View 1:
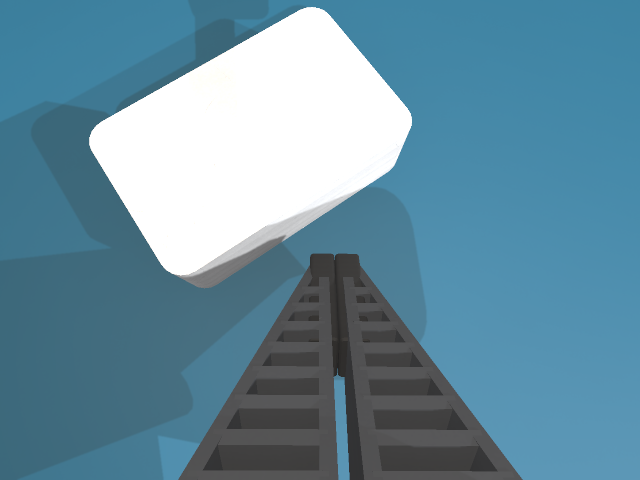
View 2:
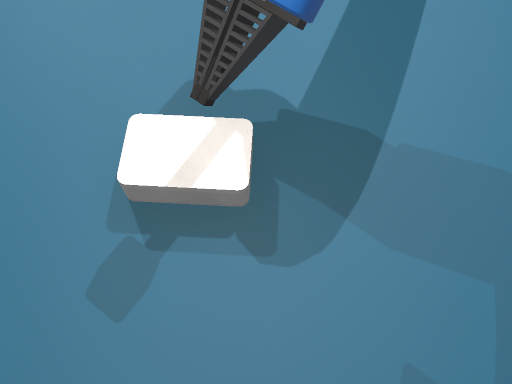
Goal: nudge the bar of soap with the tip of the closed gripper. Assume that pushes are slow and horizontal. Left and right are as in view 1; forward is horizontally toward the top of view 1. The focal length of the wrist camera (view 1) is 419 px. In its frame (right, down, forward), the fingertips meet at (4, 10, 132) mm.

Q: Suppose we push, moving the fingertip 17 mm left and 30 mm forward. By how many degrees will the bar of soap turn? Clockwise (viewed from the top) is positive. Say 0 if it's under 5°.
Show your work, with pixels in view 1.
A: The push goes from (333, 270) to (281, 182).
In view 1, it goes mostly up.
The center of mass is at (257, 148). Projected to the push's height, it's at (256, 144).
The push's line passes through the center of mass.
Pushing up, through the center of mass, slides it with almost no turn.
Answer: 0

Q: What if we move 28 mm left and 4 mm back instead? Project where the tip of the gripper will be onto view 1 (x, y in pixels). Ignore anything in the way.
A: (244, 283)
